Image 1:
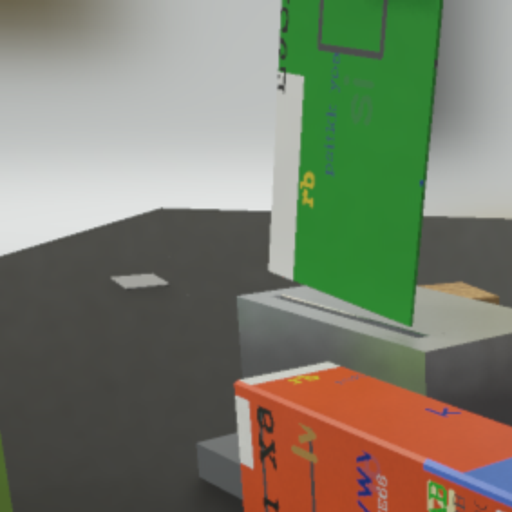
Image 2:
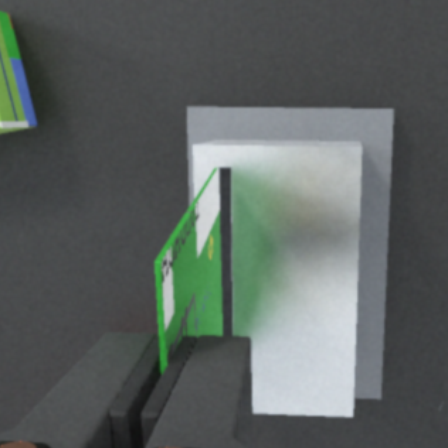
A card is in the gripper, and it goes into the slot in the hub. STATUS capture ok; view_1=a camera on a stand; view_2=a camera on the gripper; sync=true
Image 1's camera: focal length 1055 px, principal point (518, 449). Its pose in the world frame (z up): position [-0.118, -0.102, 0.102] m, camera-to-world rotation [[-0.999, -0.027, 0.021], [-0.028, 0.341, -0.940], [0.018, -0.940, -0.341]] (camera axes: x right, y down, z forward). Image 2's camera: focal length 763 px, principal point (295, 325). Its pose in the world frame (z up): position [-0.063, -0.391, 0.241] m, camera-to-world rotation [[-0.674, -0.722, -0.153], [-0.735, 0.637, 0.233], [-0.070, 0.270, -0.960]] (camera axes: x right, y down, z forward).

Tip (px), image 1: (335, 297)
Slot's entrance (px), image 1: (344, 314)
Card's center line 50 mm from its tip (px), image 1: (351, 66)
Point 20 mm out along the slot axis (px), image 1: (341, 226)
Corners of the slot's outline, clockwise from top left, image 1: (271, 296), (281, 294), (428, 335), (418, 337)
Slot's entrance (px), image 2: (226, 277)
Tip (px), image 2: (219, 274)
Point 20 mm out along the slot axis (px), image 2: (212, 294)
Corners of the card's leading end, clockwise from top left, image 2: (214, 173), (218, 173), (223, 366), (220, 366)
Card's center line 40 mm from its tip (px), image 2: (202, 328)
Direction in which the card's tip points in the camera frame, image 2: [0.00, -0.35, 0.94]
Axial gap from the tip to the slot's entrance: 3.9 mm
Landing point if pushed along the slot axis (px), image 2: (221, 271)
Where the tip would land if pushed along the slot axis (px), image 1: (336, 314)
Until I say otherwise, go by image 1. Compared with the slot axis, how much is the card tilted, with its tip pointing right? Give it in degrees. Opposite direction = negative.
-6
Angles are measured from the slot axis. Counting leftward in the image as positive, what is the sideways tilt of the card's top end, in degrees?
-6°
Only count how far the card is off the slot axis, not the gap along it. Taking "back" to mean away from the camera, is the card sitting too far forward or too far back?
too far back
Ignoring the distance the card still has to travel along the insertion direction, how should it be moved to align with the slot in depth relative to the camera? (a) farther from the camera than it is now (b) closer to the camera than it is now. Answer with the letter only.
b
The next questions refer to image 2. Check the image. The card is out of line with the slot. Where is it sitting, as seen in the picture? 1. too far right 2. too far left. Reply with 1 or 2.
2
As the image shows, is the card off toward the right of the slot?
No
